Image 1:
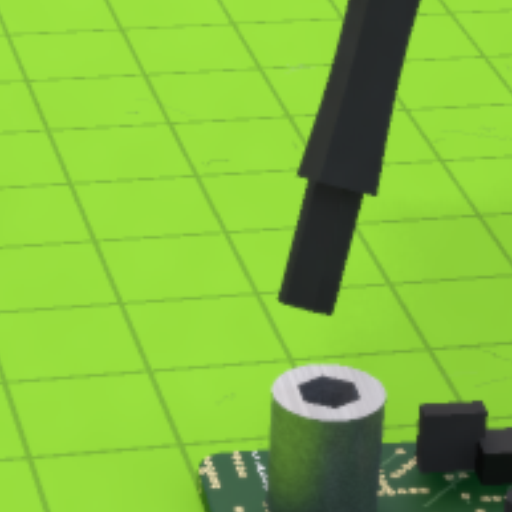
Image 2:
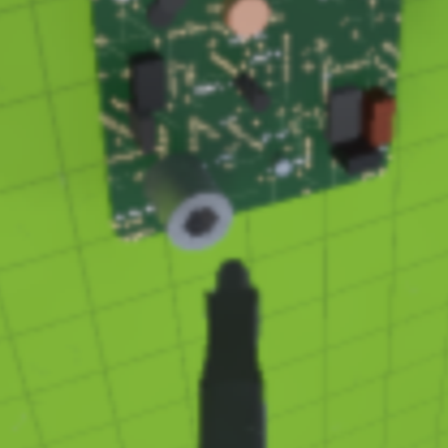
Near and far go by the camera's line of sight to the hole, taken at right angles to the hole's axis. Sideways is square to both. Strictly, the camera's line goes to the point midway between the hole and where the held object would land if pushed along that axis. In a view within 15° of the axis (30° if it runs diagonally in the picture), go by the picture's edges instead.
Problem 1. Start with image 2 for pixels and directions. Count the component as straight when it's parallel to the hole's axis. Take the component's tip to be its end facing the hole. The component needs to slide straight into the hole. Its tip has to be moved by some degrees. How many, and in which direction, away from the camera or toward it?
24 degrees, toward the camera.
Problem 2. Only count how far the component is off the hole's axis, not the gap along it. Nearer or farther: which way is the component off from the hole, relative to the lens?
Farther
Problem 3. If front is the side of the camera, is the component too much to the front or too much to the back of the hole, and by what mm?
Too much to the back, 3.9 mm.
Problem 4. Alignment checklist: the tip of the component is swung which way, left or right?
right
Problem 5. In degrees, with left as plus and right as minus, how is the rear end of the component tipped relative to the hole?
+13°
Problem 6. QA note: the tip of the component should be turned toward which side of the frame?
Left
